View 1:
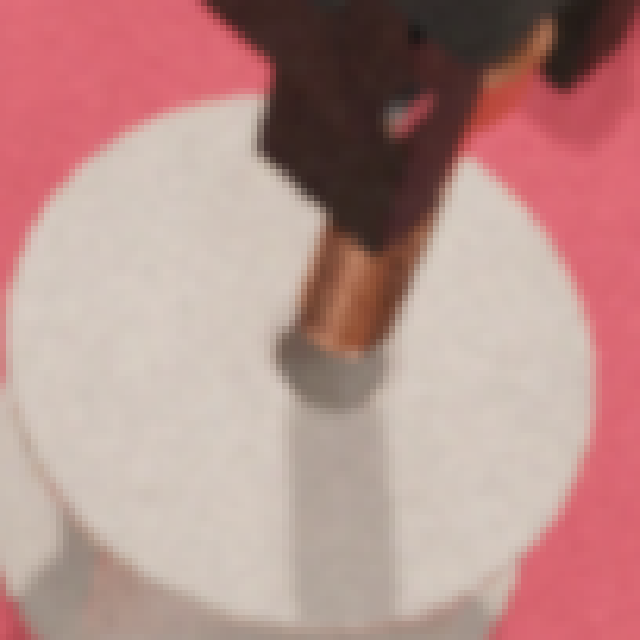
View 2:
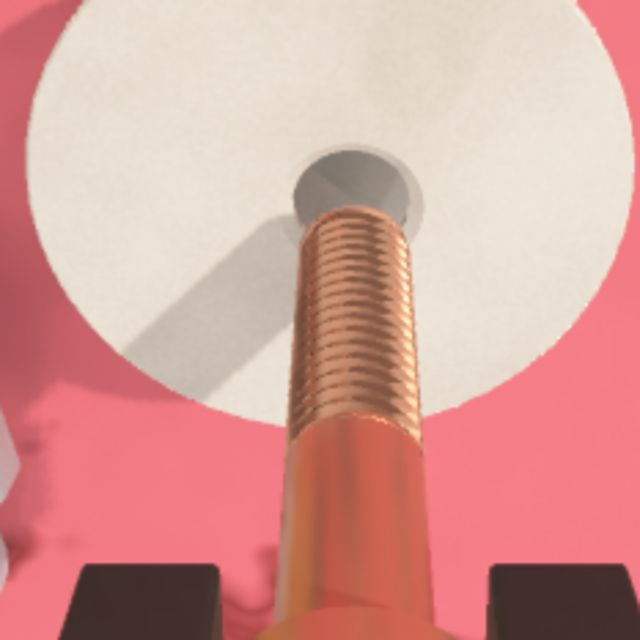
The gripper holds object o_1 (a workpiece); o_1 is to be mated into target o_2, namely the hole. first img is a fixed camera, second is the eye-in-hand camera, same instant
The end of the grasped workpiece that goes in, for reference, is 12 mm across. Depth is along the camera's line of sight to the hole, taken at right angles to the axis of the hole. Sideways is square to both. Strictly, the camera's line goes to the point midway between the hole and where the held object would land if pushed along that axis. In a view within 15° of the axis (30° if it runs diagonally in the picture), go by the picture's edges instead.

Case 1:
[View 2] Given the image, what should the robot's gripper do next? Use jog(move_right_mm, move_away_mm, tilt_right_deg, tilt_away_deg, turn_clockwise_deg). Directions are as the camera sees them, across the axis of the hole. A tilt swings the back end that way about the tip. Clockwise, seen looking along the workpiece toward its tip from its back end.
jog(-0.3, 0.5, 0, 0, 0)
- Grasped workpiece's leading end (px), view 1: (346, 310)
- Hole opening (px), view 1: (333, 353)
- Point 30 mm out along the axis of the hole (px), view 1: (379, 230)
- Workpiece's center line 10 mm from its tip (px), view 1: (361, 269)
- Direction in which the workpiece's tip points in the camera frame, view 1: [-0.04, 0.52, 0.85]
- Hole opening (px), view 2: (351, 208)
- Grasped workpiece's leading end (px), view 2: (354, 251)
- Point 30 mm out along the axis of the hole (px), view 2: (350, 378)
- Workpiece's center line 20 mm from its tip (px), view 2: (354, 371)
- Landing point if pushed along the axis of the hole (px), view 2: (354, 204)
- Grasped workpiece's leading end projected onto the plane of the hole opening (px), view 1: (332, 348)
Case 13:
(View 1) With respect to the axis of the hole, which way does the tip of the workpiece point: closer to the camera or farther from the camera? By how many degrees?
0°
